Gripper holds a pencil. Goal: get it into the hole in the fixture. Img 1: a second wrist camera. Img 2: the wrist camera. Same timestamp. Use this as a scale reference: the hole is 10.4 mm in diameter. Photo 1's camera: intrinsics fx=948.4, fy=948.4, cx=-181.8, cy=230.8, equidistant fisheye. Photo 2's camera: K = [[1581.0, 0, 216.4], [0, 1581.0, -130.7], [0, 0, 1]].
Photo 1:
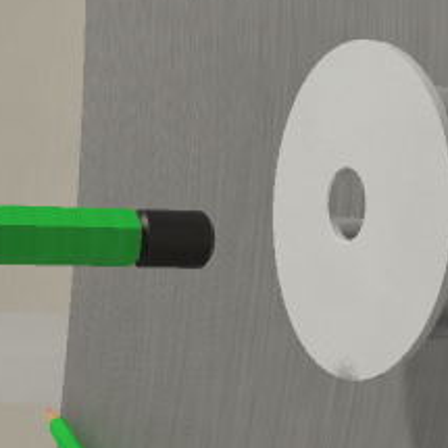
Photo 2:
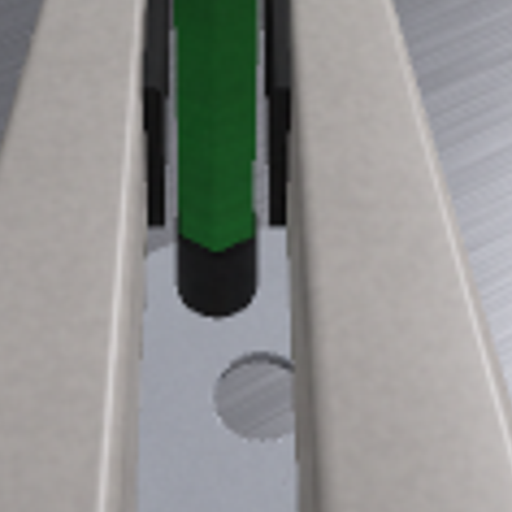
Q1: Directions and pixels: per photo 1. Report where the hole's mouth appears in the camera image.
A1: (345, 205)
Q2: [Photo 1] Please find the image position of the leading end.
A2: (206, 239)
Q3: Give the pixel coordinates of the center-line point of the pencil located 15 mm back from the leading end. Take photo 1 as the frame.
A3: (104, 237)
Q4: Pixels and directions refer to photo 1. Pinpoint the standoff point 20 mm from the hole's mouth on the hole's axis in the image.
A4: (225, 200)
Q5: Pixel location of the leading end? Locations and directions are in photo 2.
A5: (216, 290)
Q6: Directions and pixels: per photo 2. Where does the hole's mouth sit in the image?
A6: (261, 396)
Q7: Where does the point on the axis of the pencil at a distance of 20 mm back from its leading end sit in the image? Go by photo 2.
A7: (217, 153)
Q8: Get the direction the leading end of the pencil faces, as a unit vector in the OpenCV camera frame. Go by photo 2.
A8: [0.00, 0.78, 0.63]
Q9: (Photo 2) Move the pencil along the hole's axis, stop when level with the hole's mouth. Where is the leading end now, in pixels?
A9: (216, 418)
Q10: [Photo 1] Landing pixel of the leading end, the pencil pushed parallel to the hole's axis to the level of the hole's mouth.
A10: (341, 243)
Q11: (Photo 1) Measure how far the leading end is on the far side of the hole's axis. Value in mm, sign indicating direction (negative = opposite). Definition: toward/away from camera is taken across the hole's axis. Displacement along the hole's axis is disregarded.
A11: +0.8
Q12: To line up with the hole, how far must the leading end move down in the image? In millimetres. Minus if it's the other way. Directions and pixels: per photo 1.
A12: -5.5
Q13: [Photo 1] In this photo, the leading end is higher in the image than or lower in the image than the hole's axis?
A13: Lower
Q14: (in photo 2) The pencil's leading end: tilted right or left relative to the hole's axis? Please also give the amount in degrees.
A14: 0°
